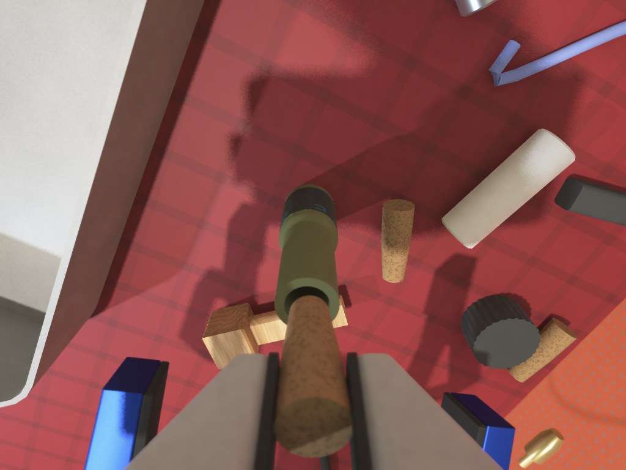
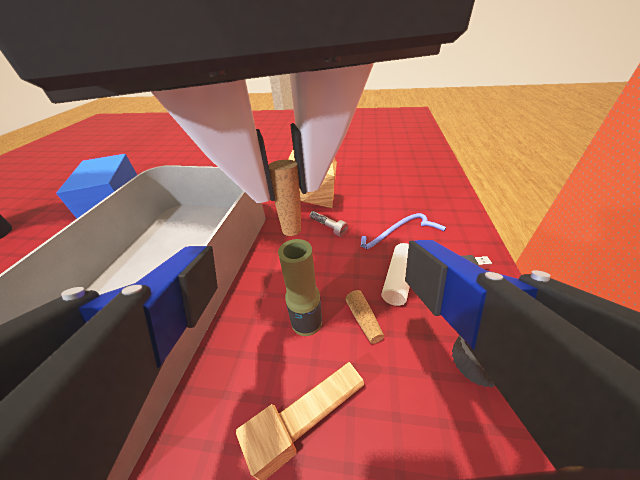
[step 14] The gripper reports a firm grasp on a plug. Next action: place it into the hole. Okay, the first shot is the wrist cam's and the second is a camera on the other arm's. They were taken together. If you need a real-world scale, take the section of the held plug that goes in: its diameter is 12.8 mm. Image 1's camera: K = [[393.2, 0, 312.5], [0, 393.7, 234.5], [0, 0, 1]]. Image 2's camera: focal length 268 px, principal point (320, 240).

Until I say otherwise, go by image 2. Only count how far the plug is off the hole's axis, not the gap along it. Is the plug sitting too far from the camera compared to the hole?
Yes

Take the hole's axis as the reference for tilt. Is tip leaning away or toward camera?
toward
